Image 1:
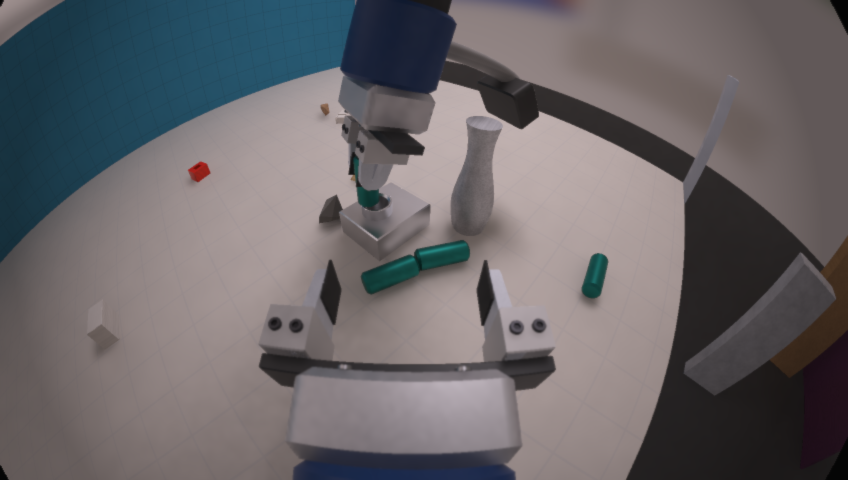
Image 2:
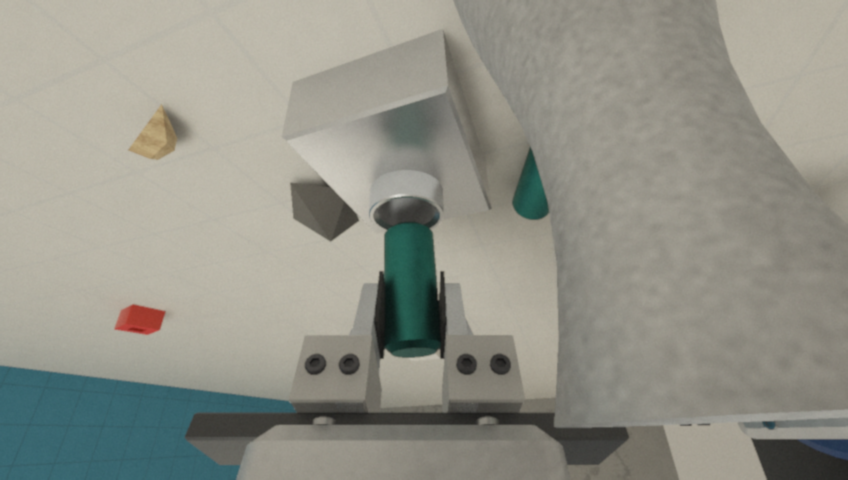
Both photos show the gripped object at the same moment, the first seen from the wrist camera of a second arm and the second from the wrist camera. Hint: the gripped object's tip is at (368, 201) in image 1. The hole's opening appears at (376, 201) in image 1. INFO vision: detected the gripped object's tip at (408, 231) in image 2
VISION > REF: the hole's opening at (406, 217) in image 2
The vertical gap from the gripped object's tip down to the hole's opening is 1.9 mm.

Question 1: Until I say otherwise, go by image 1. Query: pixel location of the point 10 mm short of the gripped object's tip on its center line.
(367, 192)
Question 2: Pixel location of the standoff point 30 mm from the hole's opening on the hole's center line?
(373, 170)
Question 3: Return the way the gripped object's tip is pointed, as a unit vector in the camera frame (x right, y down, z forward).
[-0.04, 0.70, 0.72]
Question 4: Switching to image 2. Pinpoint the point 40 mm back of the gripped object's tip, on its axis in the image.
(413, 344)
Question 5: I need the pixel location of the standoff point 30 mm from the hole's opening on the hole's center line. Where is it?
(407, 300)
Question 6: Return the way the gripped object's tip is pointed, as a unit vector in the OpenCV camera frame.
[-0.06, -0.88, 0.48]
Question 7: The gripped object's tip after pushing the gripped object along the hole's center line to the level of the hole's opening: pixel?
(408, 226)
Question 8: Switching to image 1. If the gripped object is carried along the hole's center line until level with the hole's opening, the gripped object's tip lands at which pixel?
(369, 203)
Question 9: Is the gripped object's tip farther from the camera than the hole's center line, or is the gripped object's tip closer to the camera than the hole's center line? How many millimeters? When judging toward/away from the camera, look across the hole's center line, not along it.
Closer, 2.3 mm
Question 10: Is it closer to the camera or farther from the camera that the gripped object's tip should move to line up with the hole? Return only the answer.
Farther
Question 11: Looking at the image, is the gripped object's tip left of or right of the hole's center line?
Left
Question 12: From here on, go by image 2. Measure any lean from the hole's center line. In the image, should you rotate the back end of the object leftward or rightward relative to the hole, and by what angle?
Leftward, 2°
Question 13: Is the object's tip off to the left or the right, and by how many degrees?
The left, 2°
